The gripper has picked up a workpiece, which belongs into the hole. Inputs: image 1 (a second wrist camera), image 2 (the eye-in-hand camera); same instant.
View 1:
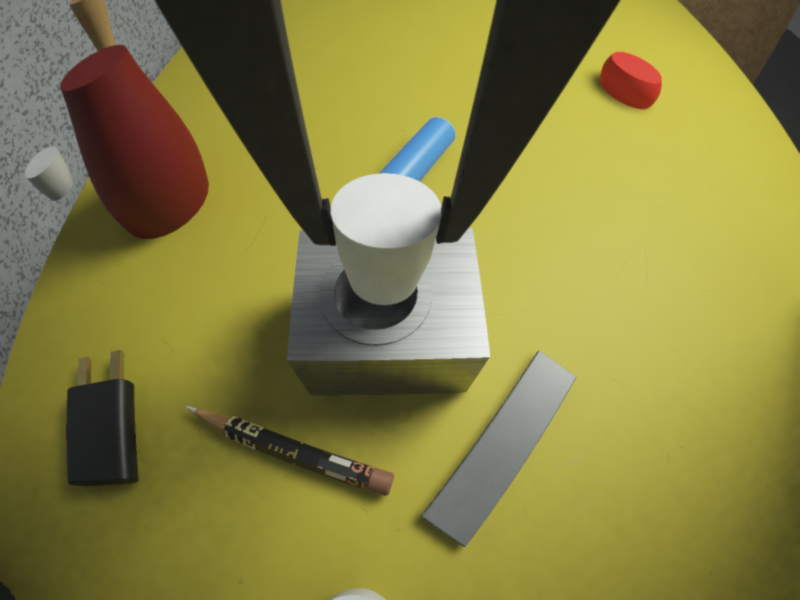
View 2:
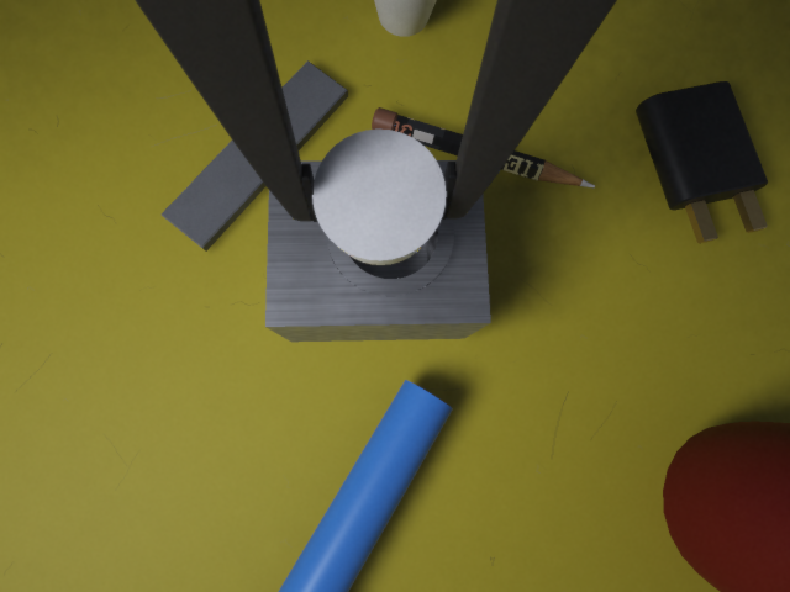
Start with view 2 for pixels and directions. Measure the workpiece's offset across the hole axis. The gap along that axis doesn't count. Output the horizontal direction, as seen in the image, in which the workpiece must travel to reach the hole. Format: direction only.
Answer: right
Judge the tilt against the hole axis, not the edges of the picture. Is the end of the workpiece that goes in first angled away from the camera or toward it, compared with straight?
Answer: away
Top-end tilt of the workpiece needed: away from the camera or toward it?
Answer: The top end needs tilting 8° away from the camera.
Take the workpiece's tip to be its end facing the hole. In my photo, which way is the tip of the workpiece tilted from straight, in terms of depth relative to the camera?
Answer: Away from the camera
